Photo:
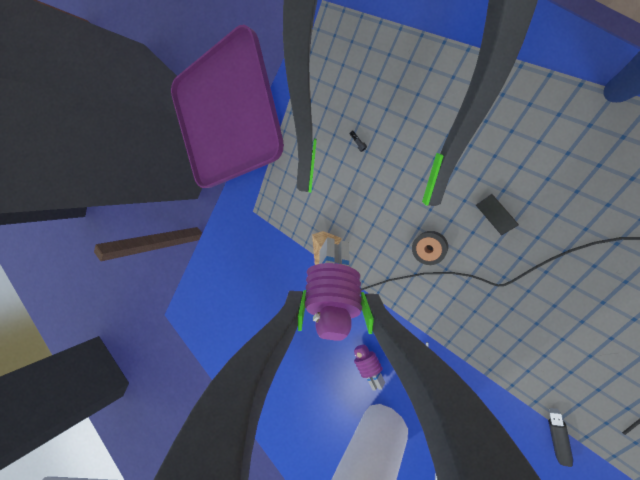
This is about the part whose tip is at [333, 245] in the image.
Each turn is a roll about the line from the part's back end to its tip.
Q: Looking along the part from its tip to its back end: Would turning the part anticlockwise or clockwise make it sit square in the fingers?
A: clockwise
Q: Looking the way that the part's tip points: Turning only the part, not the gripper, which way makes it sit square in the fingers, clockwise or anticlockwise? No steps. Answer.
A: anticlockwise
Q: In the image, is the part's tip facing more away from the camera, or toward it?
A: away
